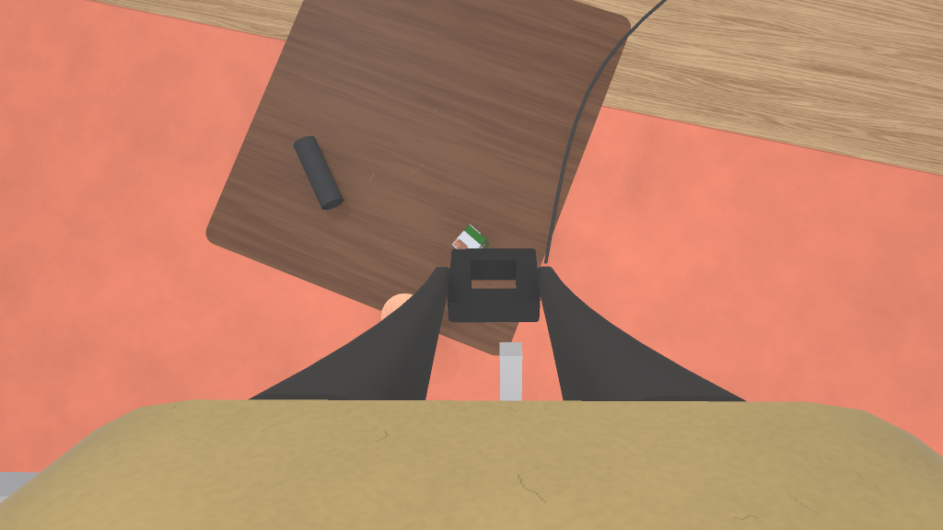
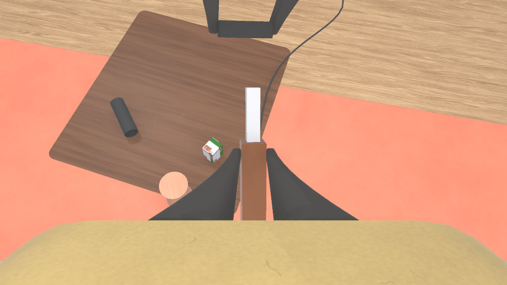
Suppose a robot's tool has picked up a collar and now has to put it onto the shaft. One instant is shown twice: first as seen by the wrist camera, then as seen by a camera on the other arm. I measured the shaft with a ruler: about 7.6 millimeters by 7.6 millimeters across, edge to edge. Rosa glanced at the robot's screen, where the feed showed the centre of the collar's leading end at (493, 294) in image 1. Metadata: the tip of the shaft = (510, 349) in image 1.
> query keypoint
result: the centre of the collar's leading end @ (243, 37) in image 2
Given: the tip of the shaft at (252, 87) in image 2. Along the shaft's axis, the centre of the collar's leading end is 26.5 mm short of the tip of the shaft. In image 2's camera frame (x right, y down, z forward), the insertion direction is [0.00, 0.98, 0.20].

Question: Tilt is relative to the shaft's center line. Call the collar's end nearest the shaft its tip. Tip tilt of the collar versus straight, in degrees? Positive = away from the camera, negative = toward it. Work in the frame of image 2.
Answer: +5.5°
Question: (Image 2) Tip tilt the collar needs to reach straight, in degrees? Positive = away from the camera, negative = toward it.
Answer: -5.5°
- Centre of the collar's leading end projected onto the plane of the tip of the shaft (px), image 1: (494, 359)
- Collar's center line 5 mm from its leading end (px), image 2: (243, 27)
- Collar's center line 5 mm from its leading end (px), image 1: (493, 281)
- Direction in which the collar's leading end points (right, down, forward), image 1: [0.02, 0.80, 0.60]
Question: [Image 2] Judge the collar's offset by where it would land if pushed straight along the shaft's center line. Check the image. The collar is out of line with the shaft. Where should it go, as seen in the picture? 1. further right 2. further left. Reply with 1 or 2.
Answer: 1
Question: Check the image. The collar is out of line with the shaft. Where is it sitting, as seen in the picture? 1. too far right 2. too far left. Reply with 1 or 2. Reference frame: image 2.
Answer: 2
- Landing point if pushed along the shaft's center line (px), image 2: (243, 88)
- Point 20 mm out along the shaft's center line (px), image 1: (510, 300)
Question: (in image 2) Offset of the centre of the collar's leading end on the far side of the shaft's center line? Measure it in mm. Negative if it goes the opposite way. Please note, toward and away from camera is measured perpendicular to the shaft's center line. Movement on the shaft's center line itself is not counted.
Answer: -6.1
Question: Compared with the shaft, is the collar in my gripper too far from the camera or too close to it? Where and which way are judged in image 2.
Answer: It's too close to the camera.
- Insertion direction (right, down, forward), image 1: [0.03, 0.86, 0.52]
